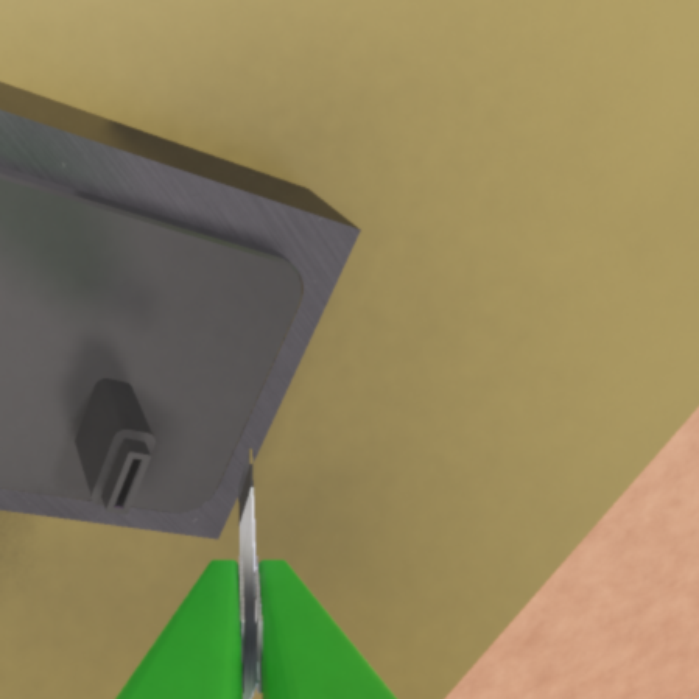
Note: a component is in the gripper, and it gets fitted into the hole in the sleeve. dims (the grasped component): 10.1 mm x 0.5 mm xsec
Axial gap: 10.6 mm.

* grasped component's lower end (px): (245, 468)
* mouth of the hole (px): (128, 483)
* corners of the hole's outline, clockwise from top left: (134, 459), (141, 460), (122, 507), (115, 506)
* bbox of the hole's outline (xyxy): [115, 459, 141, 507]
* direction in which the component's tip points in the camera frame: [0.00, -0.62, 0.78]
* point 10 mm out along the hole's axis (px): (139, 514)
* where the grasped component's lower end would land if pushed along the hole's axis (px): (228, 438)
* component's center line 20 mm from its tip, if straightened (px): (282, 534)

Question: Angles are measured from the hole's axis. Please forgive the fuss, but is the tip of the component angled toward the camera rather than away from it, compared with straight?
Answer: Yes

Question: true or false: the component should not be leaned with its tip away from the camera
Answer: false

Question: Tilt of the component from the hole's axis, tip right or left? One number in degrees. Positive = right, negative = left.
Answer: 19

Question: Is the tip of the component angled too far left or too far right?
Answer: Too far right

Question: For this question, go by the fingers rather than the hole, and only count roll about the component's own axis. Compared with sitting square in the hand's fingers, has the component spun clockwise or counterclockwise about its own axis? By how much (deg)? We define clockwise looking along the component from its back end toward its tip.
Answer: 12° clockwise

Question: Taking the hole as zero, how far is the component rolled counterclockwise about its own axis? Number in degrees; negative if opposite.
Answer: 12

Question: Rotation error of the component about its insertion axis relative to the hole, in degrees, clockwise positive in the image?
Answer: -12
